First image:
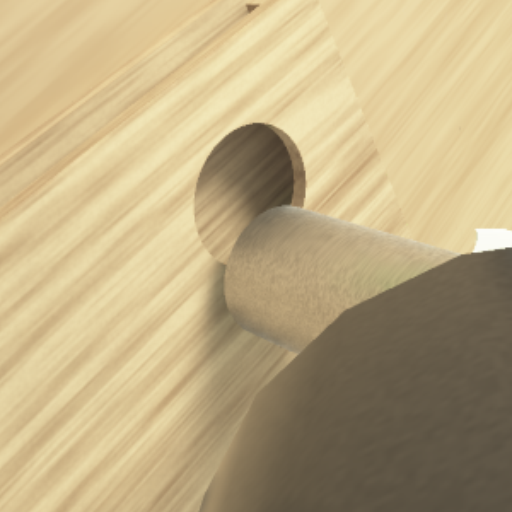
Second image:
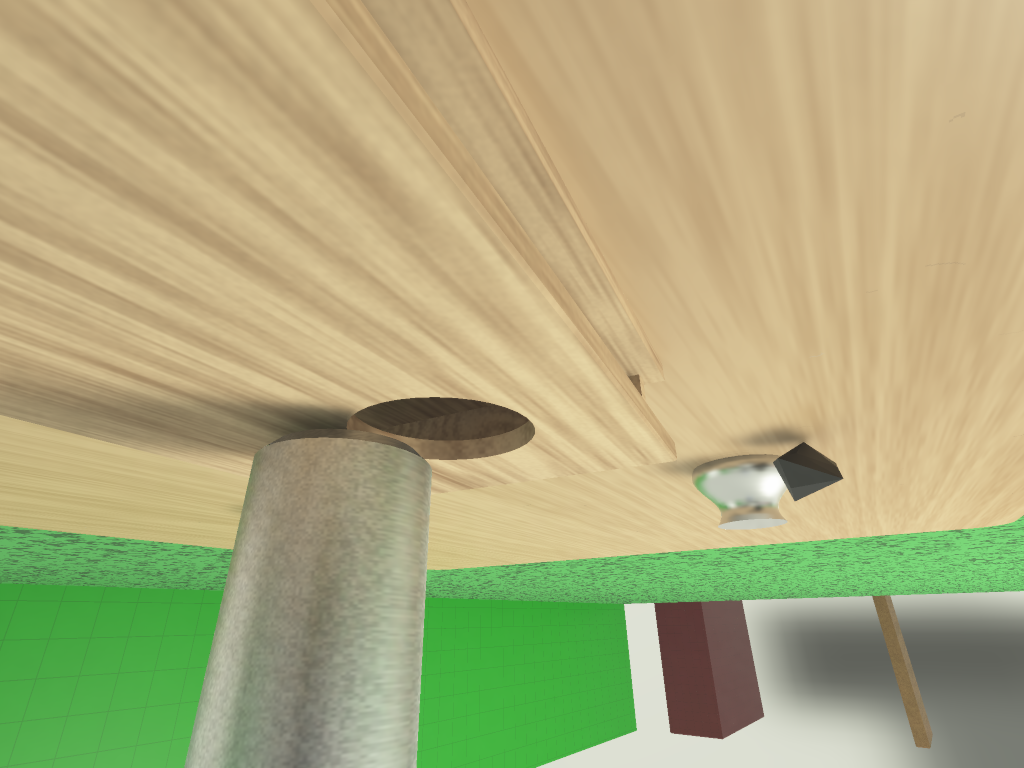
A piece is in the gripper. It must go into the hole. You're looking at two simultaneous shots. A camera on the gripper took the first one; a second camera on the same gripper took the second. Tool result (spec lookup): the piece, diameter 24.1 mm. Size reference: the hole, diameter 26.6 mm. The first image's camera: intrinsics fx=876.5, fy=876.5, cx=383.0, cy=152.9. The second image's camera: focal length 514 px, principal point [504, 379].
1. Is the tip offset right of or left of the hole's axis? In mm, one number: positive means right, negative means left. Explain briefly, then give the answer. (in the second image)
Tip at [348, 455], hole at [442, 433]
Gap along the axis ≈ 2.7 mm
Pushed straight in, it lands at [350, 437]
Its miss has a component of 91.7 px left
Scale that way ≈ 7.06 px/mm
Offset = 91.7 / 7.06 = 13.0 mm
Final answer: -13.0

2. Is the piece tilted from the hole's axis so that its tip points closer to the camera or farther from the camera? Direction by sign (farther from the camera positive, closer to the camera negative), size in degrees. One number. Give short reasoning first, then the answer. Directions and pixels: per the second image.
If it were straight, the piece would be seen about 74° from end-on
It's seen about 71° from end-on
Its rear end leans 74 - 71 = 3° closer to the camera, so its tip points farther from the camera
Final answer: 3

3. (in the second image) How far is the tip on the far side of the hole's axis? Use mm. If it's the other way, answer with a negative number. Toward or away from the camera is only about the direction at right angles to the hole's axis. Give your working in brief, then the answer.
The second image: tip at [348, 455], hole at [442, 433]
The first image: tip at [271, 268], hole at [253, 195]
Let g be the gap along the axis, d the offset away from the second image's camera, and s the offset to the right in the second image
s ≈ -13.0 mm
In the second image it looks 3.5 mm out along the axis: 0.94 g + 0.33 d + 0.03 s = 3.5
In the first image it looks 6.6 mm out along the axis: 0.68 g + 0.72 d - 0.14 s = 6.6
Solving: g = 2.7 mm, d = 4.1 mm
Final answer: 4.1
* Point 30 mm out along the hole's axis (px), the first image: [378, 228]
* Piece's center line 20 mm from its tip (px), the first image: [347, 296]
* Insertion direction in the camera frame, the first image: [-0.76, -0.14, 0.64]
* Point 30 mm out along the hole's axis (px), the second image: [432, 673]
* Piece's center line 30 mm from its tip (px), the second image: [315, 702]
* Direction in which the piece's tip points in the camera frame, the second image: [-0.02, -0.88, 0.47]
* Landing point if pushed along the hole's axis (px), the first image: [261, 264]
